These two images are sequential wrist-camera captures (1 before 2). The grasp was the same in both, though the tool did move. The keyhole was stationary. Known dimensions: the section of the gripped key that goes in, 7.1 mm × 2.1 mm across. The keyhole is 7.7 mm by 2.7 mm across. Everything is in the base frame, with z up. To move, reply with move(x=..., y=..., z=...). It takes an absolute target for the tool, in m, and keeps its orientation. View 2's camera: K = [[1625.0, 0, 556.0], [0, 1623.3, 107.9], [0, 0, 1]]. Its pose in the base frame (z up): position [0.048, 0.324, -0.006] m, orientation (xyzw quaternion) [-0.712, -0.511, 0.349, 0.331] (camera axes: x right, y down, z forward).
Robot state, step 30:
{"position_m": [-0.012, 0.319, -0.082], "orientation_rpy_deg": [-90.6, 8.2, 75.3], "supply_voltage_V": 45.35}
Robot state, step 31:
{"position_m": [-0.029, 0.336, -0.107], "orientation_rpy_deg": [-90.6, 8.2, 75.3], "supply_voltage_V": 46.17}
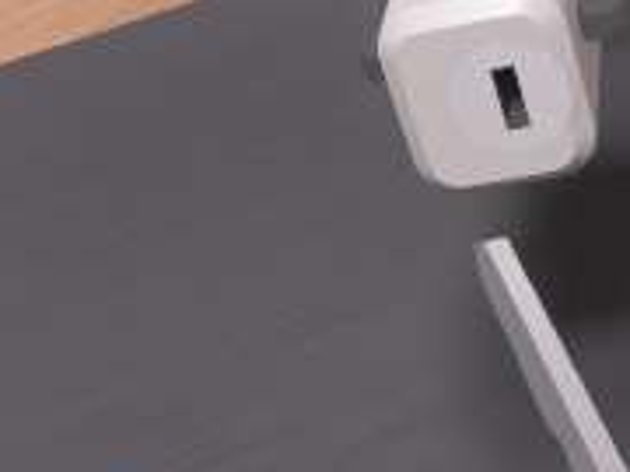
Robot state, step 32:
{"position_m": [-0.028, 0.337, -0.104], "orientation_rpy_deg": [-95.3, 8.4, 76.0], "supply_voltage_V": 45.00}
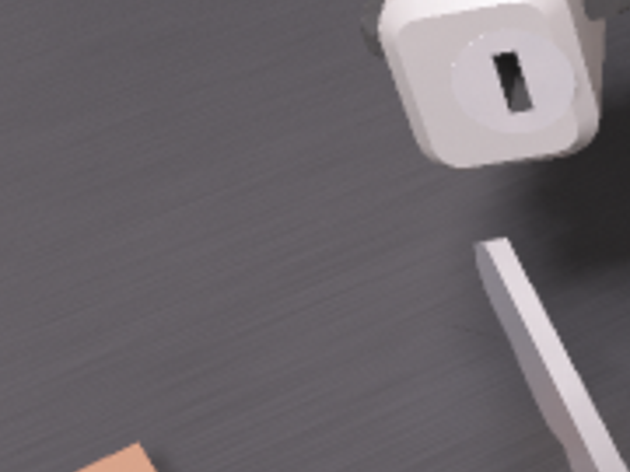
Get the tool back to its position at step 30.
move(x=-0.012, y=0.319, z=-0.082)

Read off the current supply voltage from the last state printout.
45.00 V
